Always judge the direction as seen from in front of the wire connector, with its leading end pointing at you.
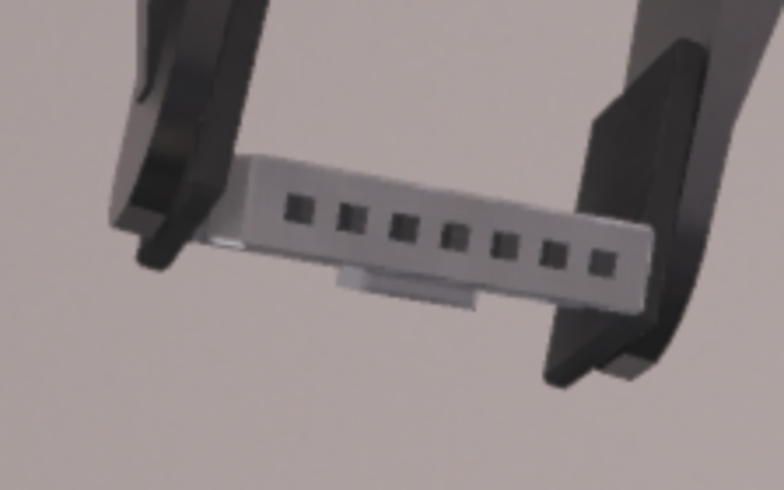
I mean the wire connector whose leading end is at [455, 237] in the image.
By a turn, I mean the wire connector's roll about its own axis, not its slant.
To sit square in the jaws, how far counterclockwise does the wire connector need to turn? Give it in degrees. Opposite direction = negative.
-7.3

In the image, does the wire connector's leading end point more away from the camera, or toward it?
toward
